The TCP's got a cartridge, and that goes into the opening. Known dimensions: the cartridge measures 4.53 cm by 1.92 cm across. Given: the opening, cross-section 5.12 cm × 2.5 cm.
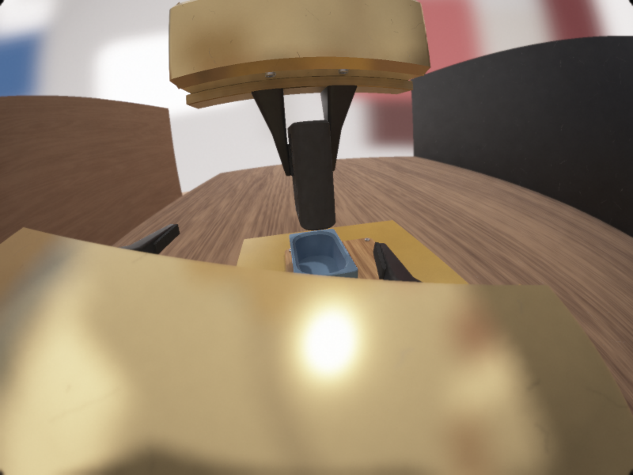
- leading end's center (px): (313, 217)
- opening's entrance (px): (318, 249)
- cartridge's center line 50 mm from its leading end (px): (306, 131)
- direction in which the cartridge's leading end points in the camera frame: [0.08, 0.91, 0.40]
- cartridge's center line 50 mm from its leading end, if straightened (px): (306, 131)
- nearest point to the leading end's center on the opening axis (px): (315, 223)
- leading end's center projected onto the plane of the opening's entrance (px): (316, 241)

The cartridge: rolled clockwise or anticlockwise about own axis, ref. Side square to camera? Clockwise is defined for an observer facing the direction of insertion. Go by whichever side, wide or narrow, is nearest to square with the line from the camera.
anticlockwise

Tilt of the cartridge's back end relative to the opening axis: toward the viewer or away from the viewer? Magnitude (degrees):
0°

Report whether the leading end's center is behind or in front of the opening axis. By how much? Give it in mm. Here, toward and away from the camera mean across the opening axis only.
behind, 10.6 mm
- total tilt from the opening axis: 0°
